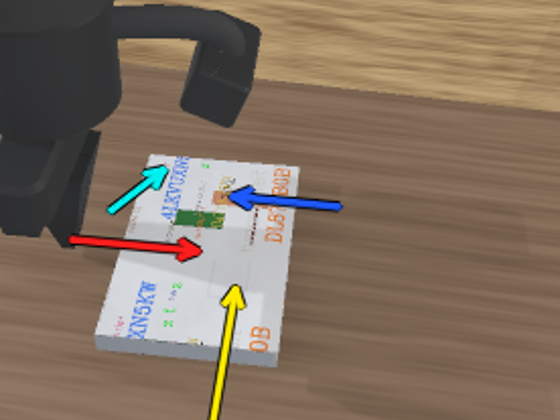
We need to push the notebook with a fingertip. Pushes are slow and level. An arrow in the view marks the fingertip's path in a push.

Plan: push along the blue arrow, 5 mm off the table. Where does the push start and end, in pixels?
From (338, 206) to (233, 196)

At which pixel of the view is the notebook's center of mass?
(207, 250)

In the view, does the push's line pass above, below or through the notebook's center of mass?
Above it

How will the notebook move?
It slides, and turns counterclockwise by about 20° (seen from above).
